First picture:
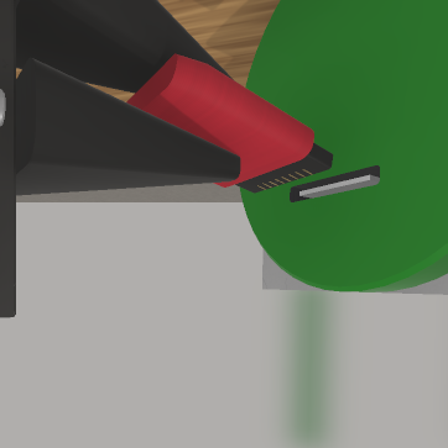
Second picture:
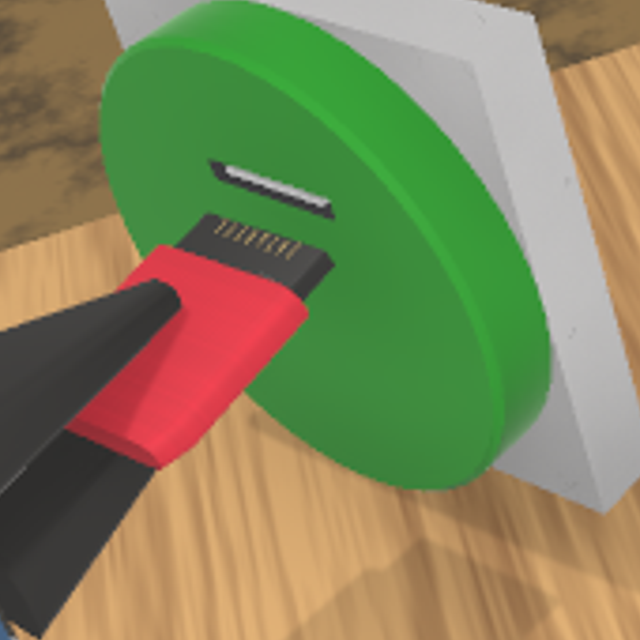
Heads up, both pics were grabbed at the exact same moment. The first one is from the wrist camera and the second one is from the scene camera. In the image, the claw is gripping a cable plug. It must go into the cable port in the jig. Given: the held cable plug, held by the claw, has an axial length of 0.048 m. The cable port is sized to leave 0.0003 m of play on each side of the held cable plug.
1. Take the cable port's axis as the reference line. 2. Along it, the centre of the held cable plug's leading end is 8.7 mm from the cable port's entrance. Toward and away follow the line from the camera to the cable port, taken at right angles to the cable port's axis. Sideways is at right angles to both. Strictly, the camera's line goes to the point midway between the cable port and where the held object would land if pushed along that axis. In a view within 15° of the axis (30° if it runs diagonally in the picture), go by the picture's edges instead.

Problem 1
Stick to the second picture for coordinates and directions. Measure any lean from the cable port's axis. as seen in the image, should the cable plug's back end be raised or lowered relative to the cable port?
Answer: it should be raised.

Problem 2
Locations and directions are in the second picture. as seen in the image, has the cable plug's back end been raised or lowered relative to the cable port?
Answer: it's been lowered.

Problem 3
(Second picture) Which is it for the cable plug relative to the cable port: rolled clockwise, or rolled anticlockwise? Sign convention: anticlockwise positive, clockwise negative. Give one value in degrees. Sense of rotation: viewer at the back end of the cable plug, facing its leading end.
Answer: 1.9

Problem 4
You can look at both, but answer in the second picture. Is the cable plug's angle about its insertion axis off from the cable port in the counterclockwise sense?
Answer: Yes.

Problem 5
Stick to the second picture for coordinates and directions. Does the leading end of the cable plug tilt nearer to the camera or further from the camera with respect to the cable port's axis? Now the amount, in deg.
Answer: 6.2° nearer

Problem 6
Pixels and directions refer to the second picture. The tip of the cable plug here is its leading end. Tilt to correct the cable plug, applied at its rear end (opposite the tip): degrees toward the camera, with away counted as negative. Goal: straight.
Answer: 6.2°

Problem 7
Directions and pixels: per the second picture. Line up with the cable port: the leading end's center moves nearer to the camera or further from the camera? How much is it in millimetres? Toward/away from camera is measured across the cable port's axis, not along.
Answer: 5 mm further

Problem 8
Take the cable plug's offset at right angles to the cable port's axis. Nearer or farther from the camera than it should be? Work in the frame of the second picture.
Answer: nearer
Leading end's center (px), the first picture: x=289, y=175
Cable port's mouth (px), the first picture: x=329, y=185
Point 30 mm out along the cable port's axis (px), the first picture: x=249, y=166
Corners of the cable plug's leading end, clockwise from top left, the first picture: x=255, y=181, x=334, y=153, x=332, y=169, x=253, y=194
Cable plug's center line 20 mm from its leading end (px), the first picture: x=236, y=148
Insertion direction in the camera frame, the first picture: [0.79, 0.00, 0.61]
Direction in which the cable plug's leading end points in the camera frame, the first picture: [0.78, 0.20, 0.59]
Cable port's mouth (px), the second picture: x=270, y=189
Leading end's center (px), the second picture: x=270, y=238
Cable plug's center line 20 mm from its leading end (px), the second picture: x=198, y=316
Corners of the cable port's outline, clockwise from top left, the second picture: x=207, y=157, x=329, y=199, x=336, y=221, x=215, y=179
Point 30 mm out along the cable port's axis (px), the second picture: x=149, y=280
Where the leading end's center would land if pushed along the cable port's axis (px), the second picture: x=303, y=211
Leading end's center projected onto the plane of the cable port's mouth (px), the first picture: x=310, y=180

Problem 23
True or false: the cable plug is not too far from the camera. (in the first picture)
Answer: False

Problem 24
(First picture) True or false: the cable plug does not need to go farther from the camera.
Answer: True
